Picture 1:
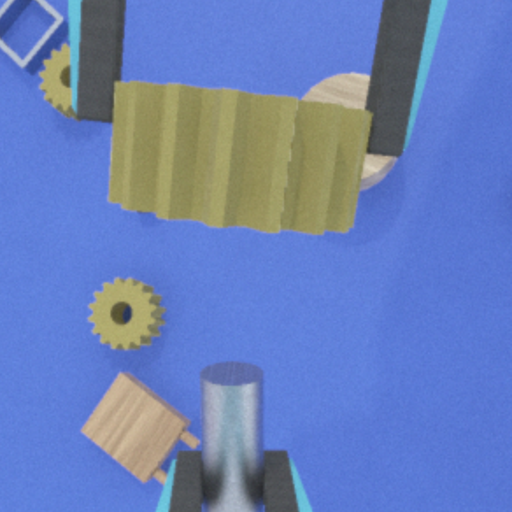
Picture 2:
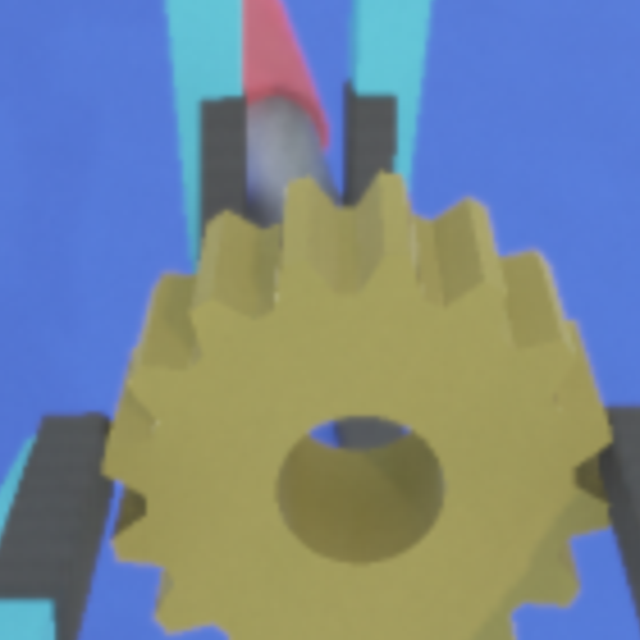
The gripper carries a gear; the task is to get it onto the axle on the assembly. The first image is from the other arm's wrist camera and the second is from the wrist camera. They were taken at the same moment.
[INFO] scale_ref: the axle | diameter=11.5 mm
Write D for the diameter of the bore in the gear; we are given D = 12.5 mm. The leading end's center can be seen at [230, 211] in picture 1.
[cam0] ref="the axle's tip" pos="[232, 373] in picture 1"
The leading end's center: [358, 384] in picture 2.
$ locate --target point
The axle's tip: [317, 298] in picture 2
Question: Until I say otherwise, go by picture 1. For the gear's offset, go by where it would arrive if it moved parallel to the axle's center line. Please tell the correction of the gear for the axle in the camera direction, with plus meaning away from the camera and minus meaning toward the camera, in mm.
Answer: +5.1 mm
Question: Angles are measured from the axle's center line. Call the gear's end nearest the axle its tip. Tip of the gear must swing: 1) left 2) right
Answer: 2
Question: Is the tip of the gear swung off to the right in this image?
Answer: No.
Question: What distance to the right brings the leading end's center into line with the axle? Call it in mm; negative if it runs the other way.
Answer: 0.0
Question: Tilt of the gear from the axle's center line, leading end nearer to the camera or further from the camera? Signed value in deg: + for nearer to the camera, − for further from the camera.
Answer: +1
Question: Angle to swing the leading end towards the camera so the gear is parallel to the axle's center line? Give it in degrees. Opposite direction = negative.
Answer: -1
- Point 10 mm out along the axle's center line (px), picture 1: [231, 319]
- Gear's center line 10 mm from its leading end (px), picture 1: [238, 145]
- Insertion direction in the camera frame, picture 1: [0.01, 0.95, 0.30]
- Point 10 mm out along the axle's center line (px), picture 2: [329, 340]
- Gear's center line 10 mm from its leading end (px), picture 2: [359, 444]
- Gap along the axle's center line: 29.3 mm
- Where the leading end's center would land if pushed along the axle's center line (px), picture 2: [318, 252]
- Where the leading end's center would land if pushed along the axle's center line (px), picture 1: [232, 384]
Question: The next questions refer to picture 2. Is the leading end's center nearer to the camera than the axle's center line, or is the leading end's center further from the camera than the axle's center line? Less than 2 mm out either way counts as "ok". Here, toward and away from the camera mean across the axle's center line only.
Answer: Nearer
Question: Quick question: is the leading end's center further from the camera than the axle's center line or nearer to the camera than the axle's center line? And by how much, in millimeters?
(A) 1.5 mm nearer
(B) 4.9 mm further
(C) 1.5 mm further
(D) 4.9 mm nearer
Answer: D
